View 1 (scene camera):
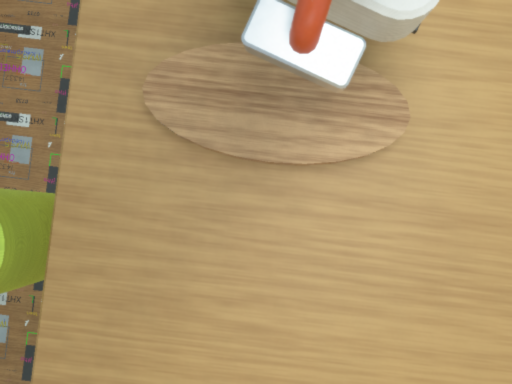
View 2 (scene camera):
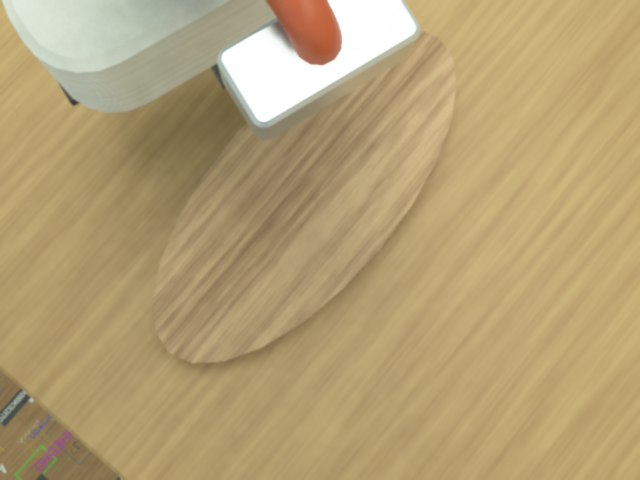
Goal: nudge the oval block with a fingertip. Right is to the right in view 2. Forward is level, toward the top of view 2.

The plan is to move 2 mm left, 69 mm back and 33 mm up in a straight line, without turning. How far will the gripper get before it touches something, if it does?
All the way
